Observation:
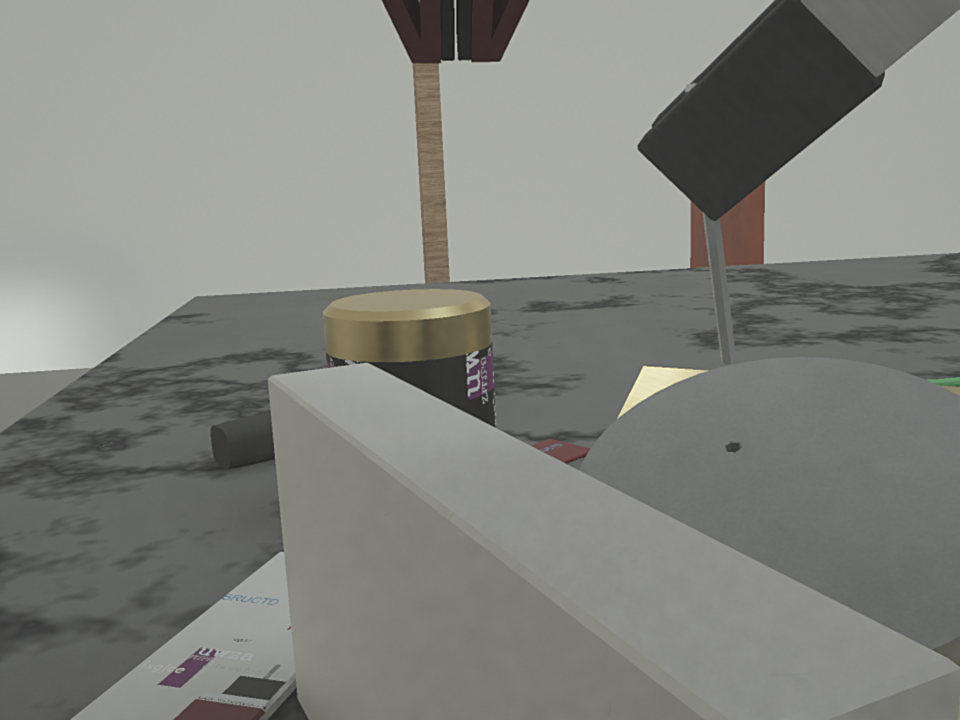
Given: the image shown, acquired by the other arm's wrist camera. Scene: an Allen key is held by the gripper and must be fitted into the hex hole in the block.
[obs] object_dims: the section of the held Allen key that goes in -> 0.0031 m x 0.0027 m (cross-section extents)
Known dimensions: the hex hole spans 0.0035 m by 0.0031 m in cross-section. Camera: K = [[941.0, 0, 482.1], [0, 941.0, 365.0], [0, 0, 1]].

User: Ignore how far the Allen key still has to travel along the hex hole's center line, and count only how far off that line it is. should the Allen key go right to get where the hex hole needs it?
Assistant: no
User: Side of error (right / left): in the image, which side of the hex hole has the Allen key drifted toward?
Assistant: Right
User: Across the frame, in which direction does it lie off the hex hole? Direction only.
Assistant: right
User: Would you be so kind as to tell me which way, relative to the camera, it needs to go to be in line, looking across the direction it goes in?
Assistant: Toward the camera
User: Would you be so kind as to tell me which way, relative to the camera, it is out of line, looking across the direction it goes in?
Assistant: Away from the camera
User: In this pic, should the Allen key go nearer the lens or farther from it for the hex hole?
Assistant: Nearer
